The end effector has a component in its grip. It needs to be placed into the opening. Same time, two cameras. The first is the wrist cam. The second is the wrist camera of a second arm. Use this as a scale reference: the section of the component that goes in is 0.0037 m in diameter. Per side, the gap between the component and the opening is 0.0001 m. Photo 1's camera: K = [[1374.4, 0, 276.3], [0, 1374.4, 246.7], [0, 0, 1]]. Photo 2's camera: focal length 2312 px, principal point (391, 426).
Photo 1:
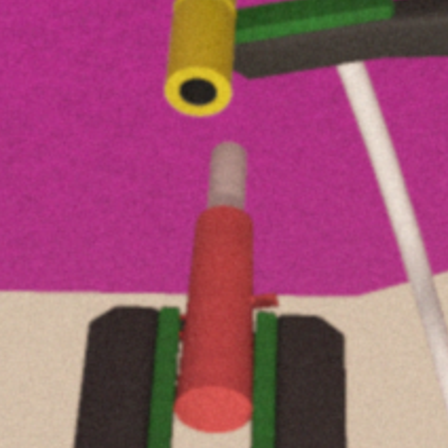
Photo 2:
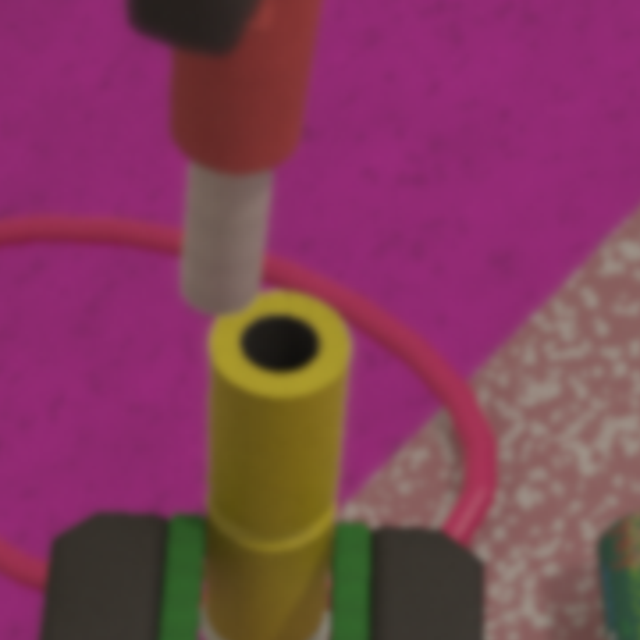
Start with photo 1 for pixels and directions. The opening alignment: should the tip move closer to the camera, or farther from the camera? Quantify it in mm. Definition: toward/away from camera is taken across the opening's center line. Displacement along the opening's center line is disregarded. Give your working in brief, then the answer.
Photo 1: tip at (229, 154), opening at (198, 92)
Photo 2: tip at (219, 288), opening at (280, 343)
Let g be the gap along the axis, d the offset away from photo 1's camera, and s the offset to the right in photo 1
s ≈ 3.7 mm
In photo 1 it looks 6.2 mm out along the axis: 0.69 g + 0.72 d - 0.01 s = 6.2
In photo 2 it looks -3.0 mm across the axis (right is positive): -0.96 d - 0.28 s = -3.0
Solving: g = 6.9 mm, d = 2.0 mm
Answer: 2.0 mm closer

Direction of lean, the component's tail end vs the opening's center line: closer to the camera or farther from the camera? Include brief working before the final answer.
If it were straight, the component would be seen about 46° from end-on
It's seen about 43° from end-on
Its tail end leans 46 - 43 = 3° closer to the camera, so its tip points farther from the camera
Answer: Closer

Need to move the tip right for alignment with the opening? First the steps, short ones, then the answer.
Tip at (229, 154), opening at (198, 92)
Gap along the axis ≈ 6.9 mm
Pushed straight in, it lands at (231, 108)
Its miss has a component of 34.6 px right
Scale that way ≈ 9.34 px/mm
Offset = 34.6 / 9.34 = 3.7 mm
Answer: No
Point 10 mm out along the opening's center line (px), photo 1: (192, 159)
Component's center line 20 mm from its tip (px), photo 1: (220, 299)
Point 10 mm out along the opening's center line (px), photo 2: (288, 201)
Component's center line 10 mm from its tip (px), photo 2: (234, 134)
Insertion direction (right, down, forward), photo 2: [-0.07, 0.64, 0.76]
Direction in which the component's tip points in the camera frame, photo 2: [-0.12, 0.63, 0.77]
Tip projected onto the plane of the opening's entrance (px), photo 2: (217, 384)
